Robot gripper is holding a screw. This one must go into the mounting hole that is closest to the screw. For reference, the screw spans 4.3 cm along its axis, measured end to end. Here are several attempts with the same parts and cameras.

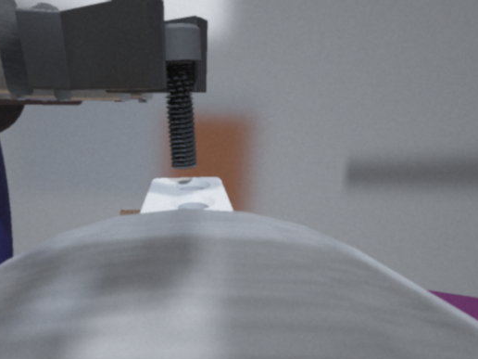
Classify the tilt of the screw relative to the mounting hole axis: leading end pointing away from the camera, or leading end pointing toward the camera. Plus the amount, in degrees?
away, 3°

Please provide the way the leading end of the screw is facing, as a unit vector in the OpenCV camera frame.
[0.05, 0.88, 0.47]

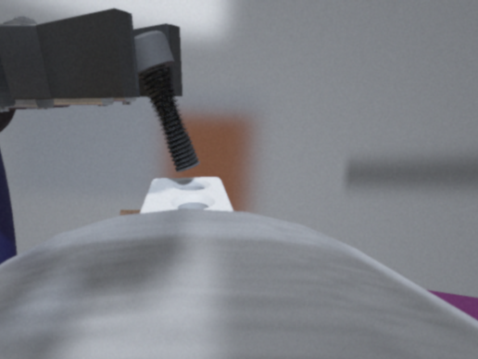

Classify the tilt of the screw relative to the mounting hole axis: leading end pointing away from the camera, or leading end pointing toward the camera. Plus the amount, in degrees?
toward, 3°

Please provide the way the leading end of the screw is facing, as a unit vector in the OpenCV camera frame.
[0.33, 0.87, 0.36]
